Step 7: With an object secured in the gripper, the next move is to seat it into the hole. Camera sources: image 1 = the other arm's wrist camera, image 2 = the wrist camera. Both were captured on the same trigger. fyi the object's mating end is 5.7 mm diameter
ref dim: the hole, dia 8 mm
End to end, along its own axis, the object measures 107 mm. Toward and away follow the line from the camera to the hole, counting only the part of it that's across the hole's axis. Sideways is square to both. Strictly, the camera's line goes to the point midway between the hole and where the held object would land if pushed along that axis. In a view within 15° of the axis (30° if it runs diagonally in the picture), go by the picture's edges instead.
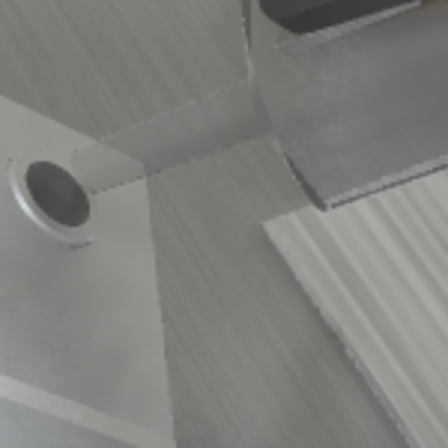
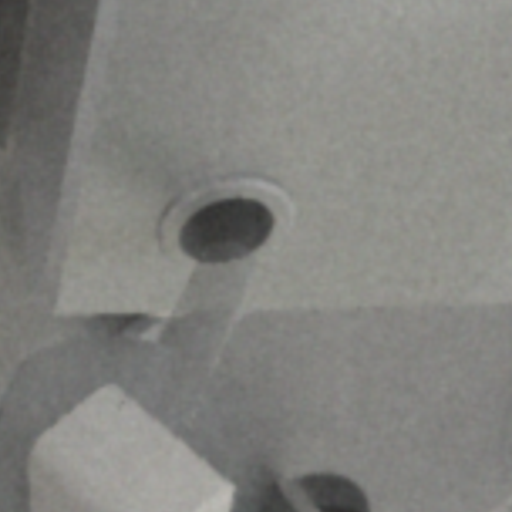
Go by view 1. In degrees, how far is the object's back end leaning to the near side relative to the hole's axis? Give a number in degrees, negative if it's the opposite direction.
-15
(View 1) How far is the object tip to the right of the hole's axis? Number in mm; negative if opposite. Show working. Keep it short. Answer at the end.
Tip at [80, 173], hole at [58, 193]
Gap along the axis ≈ 3.6 mm
Pushed straight in, it lands at [60, 194]
Its miss has a component of 2.1 px right
Scale that way ≈ 10.04 px/mm
Offset = 2.1 / 10.04 = 0.2 mm
Answer: 0.2
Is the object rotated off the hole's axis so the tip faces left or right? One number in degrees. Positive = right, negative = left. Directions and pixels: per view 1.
-23
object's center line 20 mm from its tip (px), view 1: [264, 104]
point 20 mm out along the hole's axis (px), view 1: [179, 71]
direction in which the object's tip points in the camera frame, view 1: [-0.91, 0.26, 0.32]
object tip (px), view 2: [229, 261]
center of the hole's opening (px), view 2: [226, 231]
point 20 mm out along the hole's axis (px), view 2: [266, 410]
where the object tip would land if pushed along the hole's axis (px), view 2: [223, 231]
